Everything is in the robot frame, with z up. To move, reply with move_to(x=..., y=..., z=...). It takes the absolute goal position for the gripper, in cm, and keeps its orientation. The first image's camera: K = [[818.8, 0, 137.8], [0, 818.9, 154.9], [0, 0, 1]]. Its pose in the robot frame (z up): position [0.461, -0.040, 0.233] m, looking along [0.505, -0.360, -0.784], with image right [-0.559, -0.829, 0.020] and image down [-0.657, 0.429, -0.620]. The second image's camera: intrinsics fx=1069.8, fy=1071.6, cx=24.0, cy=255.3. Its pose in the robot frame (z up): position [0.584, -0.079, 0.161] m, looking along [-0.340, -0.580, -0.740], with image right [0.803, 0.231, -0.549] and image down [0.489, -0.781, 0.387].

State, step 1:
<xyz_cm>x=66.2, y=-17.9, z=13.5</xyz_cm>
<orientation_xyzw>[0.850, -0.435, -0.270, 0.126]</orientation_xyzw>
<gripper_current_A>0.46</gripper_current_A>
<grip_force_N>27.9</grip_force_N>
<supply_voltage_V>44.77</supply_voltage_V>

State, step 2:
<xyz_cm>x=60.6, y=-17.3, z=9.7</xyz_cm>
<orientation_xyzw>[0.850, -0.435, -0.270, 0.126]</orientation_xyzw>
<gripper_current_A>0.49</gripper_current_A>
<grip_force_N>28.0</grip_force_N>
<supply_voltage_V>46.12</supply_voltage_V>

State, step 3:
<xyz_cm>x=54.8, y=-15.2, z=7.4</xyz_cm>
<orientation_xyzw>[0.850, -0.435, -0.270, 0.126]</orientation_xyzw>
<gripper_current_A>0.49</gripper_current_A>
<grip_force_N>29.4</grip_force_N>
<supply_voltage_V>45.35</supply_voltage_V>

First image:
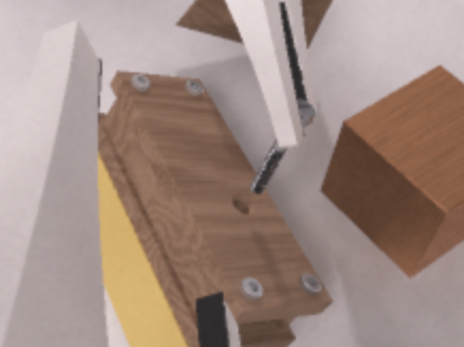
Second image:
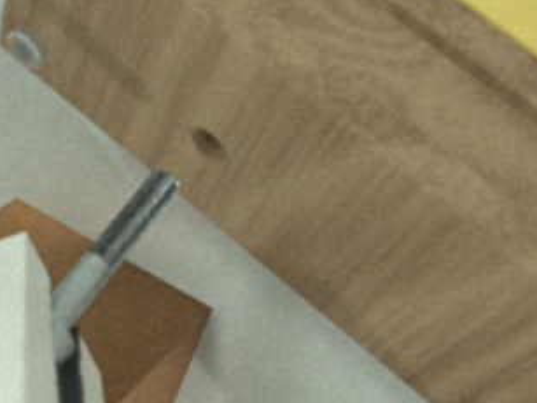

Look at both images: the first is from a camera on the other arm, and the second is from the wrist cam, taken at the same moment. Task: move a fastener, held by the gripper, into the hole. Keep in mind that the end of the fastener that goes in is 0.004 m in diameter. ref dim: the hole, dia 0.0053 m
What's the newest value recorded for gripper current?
0.49 A

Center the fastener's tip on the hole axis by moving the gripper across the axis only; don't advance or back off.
move_to(x=54.8, y=-15.2, z=7.4)

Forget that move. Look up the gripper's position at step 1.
x=66.2, y=-17.9, z=13.5

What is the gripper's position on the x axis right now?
54.8
